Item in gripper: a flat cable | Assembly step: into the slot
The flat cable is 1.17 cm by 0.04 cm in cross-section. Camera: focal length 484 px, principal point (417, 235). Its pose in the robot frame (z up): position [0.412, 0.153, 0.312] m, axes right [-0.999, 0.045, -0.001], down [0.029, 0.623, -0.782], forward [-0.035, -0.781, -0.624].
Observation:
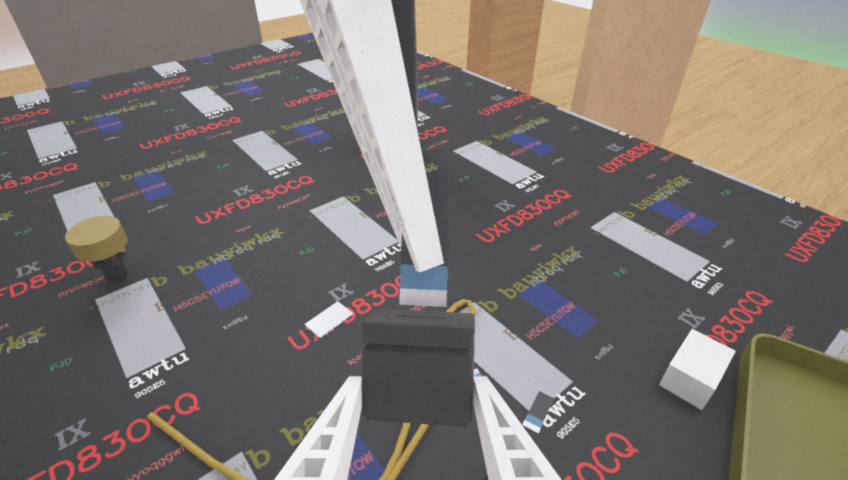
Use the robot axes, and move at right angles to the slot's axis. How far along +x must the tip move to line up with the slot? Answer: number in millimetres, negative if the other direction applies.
+0.6
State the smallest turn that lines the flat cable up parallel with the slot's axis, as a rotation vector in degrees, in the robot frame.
[-1, 1, 0]
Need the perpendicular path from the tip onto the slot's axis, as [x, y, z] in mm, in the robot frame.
[0.6, 2.3, 1.7]
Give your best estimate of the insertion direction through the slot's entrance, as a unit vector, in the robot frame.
[0.04, 0.58, -0.82]
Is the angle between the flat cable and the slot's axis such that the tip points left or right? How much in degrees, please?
1° left
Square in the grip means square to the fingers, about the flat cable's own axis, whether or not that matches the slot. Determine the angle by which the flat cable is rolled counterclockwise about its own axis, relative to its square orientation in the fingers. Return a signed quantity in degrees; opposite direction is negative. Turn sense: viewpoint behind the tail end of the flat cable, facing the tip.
-24
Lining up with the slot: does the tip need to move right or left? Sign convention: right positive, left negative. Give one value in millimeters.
-0.4
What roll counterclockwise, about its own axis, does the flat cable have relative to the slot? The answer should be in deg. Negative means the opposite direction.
0
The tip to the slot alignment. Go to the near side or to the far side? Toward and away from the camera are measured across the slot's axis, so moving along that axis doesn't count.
Near side
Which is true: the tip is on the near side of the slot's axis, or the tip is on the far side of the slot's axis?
Far side
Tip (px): (422, 305)
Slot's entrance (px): (420, 317)
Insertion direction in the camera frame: [-0.02, 1.00, 0.06]
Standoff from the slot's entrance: 2.3 mm
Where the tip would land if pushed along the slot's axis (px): (422, 314)
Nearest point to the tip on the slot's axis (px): (420, 307)
